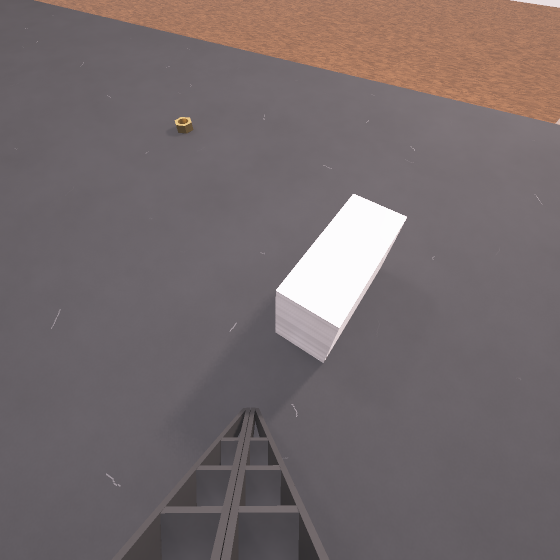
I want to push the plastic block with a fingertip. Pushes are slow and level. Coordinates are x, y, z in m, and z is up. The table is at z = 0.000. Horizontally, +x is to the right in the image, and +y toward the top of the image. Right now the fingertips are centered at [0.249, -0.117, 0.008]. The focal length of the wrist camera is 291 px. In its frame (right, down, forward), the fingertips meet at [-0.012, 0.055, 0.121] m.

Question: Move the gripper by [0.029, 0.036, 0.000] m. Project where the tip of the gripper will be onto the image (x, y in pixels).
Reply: [314, 332]

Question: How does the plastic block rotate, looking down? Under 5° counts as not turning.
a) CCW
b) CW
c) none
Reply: c

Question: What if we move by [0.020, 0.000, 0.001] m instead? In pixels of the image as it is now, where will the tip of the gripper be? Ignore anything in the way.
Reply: [299, 412]

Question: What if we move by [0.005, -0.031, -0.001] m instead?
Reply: [259, 505]
